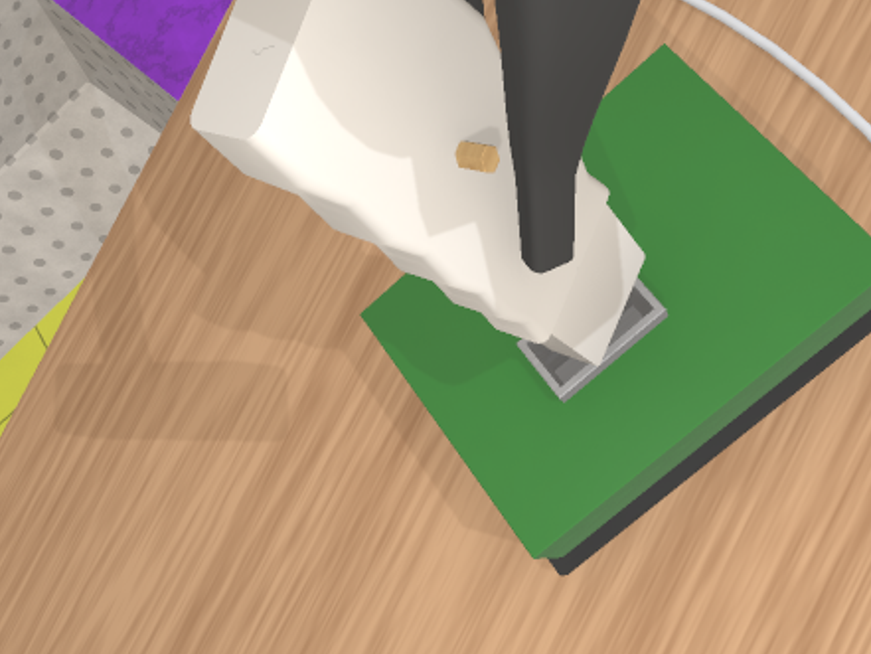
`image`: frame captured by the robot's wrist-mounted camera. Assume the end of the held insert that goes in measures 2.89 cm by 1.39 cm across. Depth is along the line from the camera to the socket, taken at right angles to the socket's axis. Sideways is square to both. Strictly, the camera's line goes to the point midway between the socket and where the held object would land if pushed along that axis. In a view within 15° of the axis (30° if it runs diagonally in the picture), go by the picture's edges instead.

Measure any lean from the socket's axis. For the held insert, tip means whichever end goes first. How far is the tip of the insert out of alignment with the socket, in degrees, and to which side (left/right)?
9.7 degrees, right

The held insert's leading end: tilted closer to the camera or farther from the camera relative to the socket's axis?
Closer

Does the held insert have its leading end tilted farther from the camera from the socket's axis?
No

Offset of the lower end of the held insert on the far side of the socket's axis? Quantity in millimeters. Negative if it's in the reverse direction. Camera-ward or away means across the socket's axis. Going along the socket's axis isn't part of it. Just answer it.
+1.0

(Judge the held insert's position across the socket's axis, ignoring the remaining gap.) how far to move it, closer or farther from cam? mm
closer, 1.0 mm

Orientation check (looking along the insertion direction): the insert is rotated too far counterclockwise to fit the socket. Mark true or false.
True

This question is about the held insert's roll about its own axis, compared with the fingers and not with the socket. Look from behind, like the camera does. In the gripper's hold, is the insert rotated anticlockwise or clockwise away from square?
It's rotated anticlockwise by 27.3 degrees.

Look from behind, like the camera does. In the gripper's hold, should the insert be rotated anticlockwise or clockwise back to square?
It should be rotated clockwise by 27.3 degrees.

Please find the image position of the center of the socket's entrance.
[588, 326]

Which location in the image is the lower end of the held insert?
[599, 305]

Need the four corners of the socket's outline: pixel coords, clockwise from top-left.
[525, 343], [616, 266], [654, 308], [560, 387]

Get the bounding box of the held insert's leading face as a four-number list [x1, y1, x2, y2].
[556, 248, 644, 365]

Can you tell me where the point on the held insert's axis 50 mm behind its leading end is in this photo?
[481, 196]

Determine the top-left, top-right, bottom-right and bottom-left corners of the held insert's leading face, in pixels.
[599, 248], [644, 259], [599, 365], [556, 349]

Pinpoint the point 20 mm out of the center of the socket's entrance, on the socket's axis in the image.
[568, 295]

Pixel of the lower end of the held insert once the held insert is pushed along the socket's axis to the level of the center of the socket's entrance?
[603, 312]

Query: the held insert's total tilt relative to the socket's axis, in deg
12.0°
